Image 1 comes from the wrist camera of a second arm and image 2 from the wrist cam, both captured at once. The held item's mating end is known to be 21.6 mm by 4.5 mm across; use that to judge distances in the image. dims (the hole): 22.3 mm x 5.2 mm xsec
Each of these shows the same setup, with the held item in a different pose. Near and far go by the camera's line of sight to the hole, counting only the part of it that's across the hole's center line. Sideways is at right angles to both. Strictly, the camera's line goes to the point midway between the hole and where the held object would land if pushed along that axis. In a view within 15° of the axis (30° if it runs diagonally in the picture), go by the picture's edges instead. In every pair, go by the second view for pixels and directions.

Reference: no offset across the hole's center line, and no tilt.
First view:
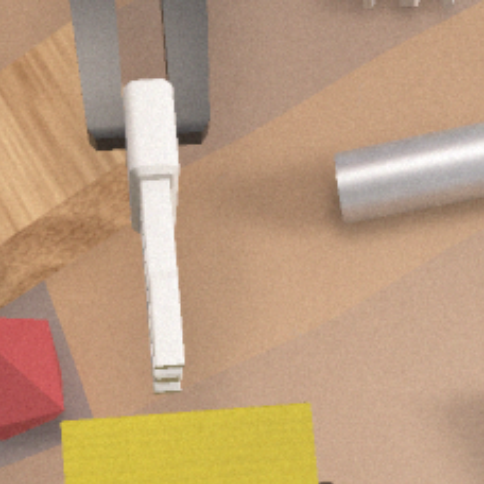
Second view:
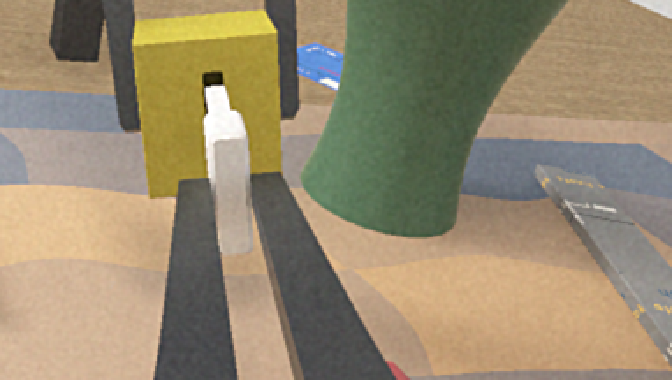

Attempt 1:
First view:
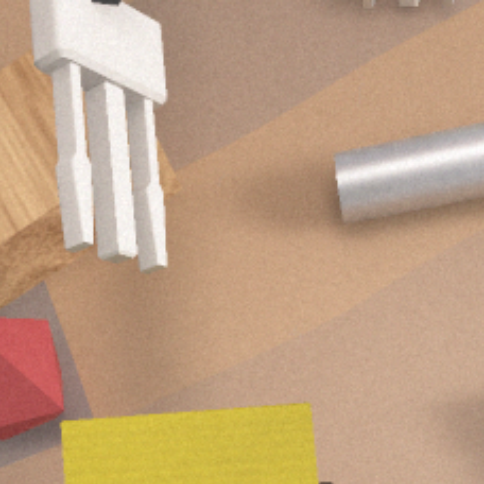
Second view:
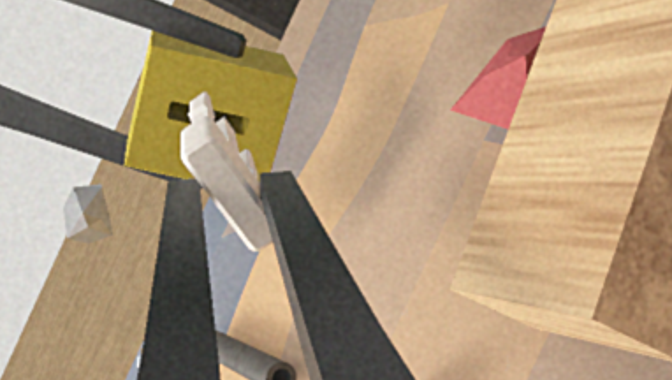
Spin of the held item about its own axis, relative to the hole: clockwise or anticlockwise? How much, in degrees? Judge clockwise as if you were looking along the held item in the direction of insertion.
clockwise, 41 deg
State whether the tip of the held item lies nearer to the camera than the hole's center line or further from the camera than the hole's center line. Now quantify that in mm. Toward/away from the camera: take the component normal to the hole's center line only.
nearer, 6 mm
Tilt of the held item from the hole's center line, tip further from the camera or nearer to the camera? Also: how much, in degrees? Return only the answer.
further, 1 deg
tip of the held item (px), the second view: [221, 129]

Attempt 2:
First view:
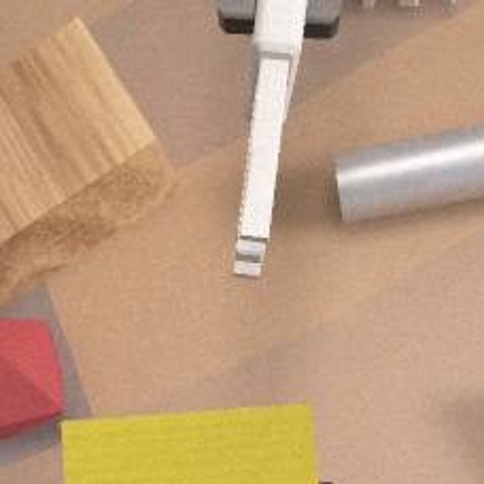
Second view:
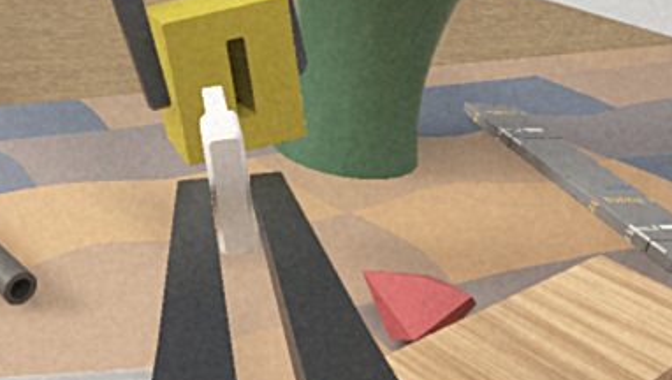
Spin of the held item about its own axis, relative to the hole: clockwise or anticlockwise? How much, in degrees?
clockwise, 1 deg
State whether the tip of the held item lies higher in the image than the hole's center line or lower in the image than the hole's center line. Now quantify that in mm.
lower, 5 mm
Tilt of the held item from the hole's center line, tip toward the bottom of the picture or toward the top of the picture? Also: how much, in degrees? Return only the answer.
up, 2 deg
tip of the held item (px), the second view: [218, 126]

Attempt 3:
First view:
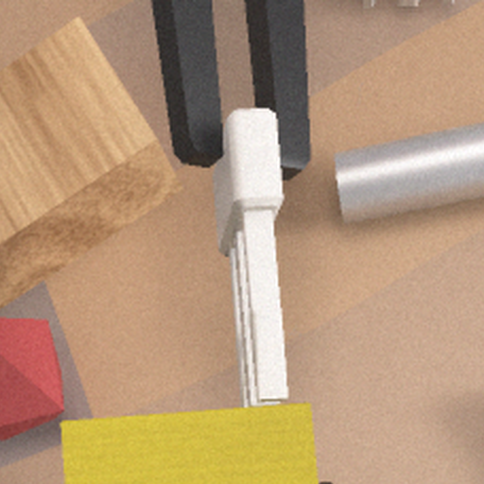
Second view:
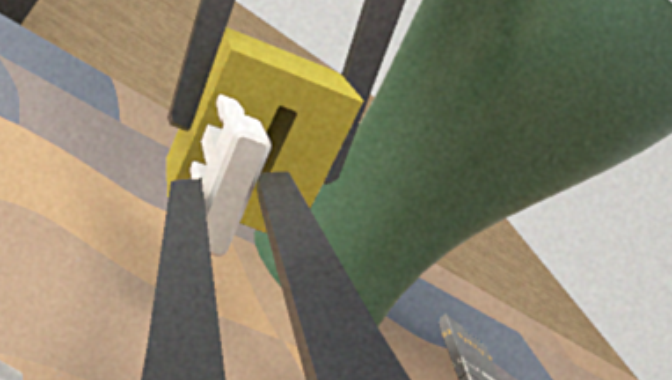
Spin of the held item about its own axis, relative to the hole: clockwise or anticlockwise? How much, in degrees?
anticlockwise, 2 deg
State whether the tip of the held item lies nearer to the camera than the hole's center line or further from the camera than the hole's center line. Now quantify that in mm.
nearer, 9 mm
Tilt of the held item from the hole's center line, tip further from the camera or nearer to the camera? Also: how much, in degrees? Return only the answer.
further, 2 deg
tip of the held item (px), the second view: [213, 135]

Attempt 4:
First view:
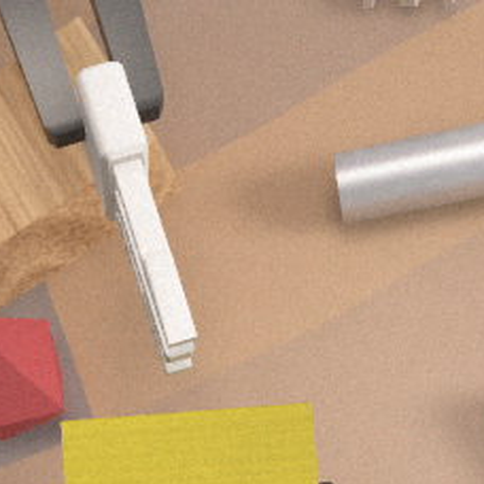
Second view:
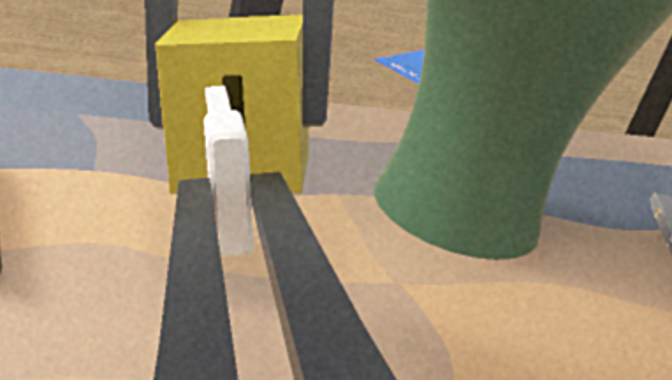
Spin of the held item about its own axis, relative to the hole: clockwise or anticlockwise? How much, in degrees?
0 deg
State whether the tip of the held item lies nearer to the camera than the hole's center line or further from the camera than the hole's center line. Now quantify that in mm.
0 mm
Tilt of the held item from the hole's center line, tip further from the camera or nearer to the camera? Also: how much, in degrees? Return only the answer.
further, 6 deg
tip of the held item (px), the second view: [217, 126]
